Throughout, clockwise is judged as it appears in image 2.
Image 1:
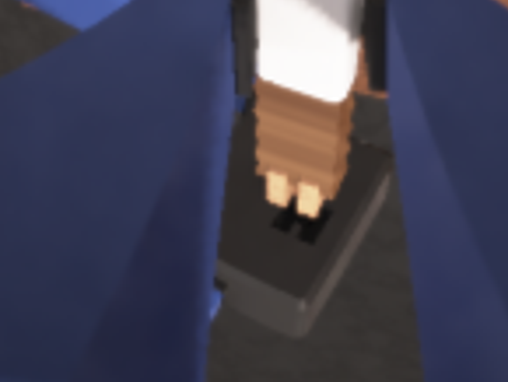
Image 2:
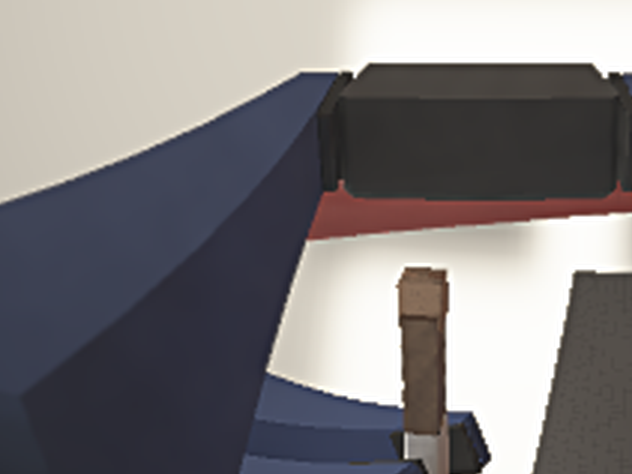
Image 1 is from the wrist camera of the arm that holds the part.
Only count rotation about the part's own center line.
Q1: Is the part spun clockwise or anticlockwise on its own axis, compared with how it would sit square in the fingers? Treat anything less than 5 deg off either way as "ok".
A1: Anticlockwise
